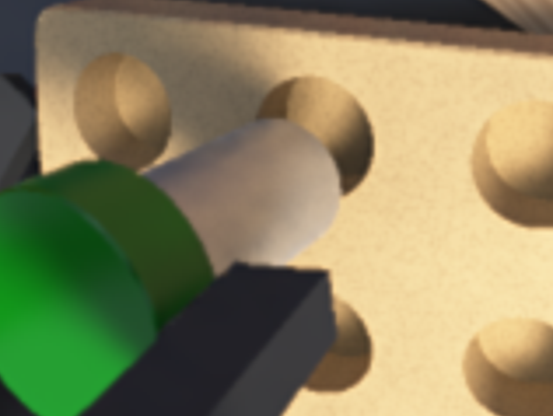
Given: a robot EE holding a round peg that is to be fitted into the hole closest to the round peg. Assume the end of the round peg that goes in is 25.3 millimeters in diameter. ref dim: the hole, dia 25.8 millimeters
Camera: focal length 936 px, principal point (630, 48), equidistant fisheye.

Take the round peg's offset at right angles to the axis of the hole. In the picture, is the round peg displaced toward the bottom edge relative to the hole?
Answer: Yes

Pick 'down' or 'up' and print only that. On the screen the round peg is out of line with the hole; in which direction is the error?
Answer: down

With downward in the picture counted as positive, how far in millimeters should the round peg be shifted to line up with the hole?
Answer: -5.6 mm

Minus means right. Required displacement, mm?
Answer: -3.0 mm

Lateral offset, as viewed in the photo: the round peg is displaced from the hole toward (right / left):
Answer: Left

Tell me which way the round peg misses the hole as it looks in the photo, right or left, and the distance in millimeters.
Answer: Left, 3.0 millimeters

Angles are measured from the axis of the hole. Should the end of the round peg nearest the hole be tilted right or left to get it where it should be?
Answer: left

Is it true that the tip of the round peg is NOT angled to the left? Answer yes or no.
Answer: yes
